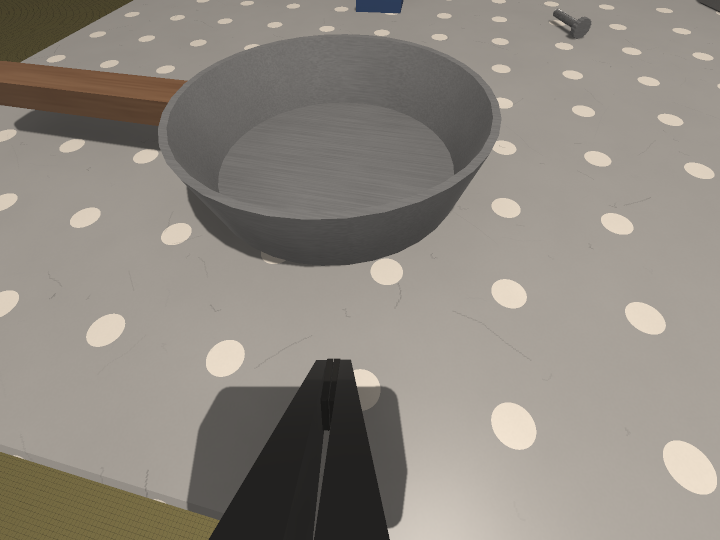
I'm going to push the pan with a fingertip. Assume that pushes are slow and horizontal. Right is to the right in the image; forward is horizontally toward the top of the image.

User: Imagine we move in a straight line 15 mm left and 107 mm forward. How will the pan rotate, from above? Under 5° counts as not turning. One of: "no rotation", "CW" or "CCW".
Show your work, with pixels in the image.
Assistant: The push goes from [334, 371] to [316, 171].
In the image, it goes mostly up.
The center of mass is at [316, 146]. Projected to the push's height, it's at [318, 159].
The push's line passes through the center of mass.
Pushing up, through the center of mass, slides it with almost no turn.
Answer: no rotation

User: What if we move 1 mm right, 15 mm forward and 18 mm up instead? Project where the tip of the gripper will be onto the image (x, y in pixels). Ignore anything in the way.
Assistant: [334, 308]

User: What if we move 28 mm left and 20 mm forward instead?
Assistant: [261, 320]

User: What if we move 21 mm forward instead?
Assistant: [337, 316]
